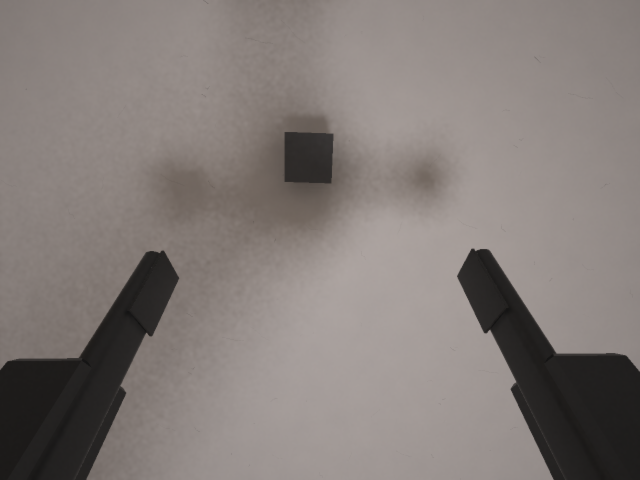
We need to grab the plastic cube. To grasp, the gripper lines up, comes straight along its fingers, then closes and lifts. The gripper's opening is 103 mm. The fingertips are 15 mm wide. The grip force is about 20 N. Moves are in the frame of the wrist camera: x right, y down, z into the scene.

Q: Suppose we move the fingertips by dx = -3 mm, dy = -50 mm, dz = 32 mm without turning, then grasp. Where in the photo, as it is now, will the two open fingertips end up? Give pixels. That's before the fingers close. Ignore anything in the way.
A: (203, 151) and (422, 150)

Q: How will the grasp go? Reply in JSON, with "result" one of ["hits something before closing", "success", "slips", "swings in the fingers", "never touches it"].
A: {"result": "success"}

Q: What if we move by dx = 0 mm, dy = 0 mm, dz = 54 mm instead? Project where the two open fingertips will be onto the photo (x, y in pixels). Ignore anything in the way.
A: (224, 255) and (411, 254)

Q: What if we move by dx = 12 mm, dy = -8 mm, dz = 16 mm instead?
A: (223, 241) and (472, 239)

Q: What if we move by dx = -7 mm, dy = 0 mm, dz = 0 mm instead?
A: (152, 264) and (443, 262)
